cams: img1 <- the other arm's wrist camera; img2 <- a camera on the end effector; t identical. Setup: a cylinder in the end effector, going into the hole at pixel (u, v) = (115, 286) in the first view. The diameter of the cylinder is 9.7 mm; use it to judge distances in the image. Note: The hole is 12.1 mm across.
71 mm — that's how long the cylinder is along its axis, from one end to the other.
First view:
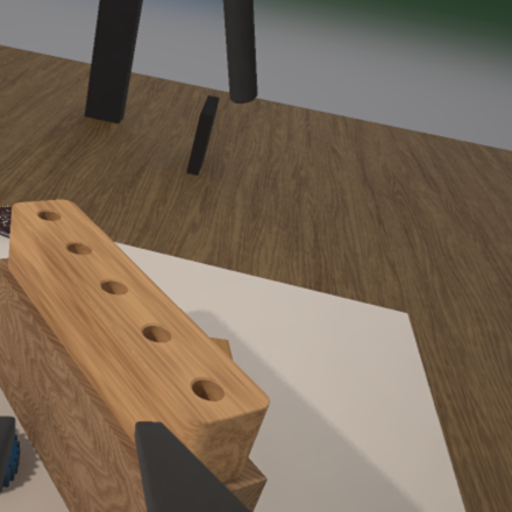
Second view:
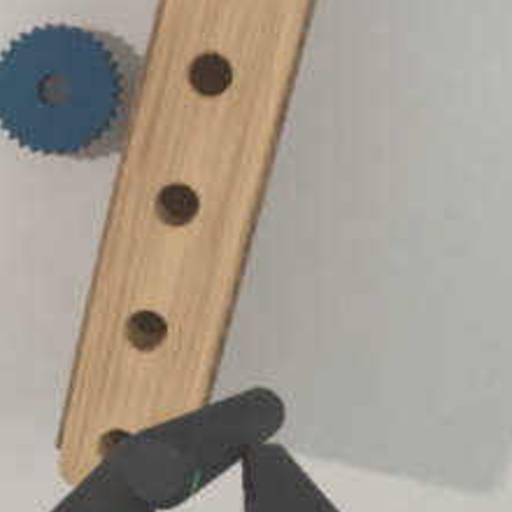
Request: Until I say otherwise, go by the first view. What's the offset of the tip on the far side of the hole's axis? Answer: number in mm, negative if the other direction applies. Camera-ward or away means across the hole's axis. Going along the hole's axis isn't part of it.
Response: -2
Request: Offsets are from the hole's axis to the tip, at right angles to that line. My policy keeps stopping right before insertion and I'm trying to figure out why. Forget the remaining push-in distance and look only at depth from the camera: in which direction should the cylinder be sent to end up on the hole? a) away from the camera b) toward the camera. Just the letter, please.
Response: a
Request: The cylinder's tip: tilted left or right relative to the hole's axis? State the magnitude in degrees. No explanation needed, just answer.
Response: 19 degrees right
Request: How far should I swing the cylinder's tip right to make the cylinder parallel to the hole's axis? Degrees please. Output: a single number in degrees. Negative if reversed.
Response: -19
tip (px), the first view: (243, 100)
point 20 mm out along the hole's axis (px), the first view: (122, 246)
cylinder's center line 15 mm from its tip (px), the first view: (241, 56)
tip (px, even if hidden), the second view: (260, 412)
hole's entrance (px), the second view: (177, 205)
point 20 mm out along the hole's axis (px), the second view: (174, 215)
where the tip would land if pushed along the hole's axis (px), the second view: (246, 304)
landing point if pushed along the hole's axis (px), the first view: (188, 305)
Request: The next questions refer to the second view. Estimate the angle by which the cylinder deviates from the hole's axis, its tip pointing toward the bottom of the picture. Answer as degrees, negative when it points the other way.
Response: 14
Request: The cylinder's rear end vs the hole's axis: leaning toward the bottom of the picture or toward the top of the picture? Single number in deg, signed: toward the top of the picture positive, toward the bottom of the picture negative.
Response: 14
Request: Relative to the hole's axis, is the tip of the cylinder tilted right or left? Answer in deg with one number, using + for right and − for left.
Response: 12
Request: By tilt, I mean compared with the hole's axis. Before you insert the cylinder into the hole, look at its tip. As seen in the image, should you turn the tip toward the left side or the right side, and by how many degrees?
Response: The left side, 12 degrees
